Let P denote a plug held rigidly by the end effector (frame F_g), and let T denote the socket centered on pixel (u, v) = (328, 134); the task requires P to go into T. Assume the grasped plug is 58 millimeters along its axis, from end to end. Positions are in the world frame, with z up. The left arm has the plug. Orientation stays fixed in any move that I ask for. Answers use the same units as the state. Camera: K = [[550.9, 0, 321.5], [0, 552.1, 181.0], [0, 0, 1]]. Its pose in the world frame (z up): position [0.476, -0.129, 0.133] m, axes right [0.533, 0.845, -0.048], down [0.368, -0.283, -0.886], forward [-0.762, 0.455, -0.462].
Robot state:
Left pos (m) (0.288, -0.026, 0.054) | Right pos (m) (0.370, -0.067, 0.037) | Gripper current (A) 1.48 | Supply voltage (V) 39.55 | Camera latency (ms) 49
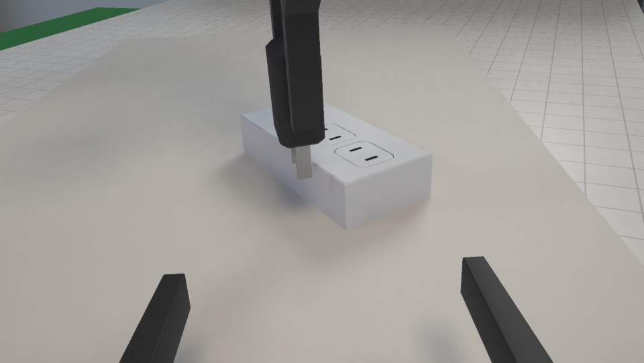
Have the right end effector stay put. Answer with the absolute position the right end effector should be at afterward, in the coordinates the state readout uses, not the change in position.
(0.370, -0.067, 0.037)
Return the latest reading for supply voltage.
39.55 V
